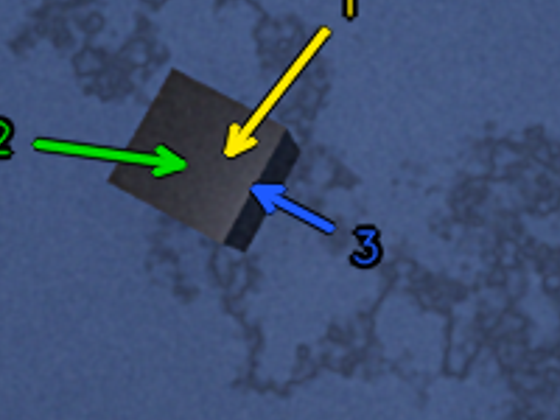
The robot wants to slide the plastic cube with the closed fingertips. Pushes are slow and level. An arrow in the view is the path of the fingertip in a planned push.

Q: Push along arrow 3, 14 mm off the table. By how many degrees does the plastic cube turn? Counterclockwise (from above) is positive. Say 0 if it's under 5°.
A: 0
